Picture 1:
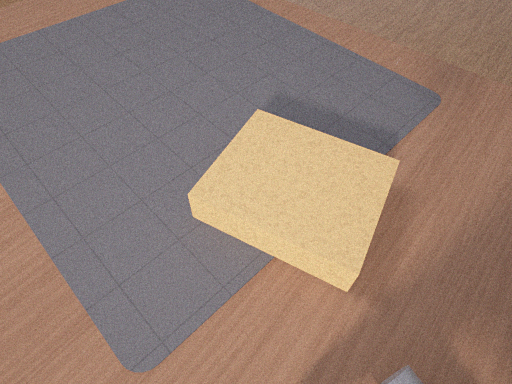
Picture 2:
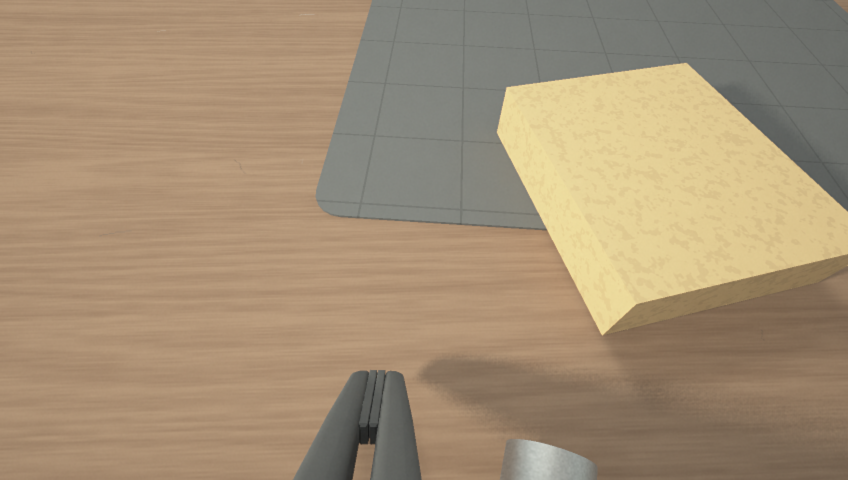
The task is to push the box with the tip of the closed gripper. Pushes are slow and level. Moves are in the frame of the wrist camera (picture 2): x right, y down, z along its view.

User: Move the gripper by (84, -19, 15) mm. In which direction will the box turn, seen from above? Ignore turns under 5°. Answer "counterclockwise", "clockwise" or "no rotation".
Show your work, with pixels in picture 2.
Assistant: The push goes from (377, 377) to (666, 296).
In picture 2, it goes mostly right.
The center of mass is at (650, 177). Projected to the push's height, it's at (648, 181).
The push's line passes below the center of mass.
Pushing right, below the center of mass, turns it counterclockwise.
Answer: counterclockwise

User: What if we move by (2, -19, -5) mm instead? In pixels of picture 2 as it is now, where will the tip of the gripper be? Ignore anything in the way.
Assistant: (383, 308)

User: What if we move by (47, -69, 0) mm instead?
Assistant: (559, 110)

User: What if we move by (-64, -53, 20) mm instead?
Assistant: (176, 183)

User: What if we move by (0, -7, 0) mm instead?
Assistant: (377, 350)
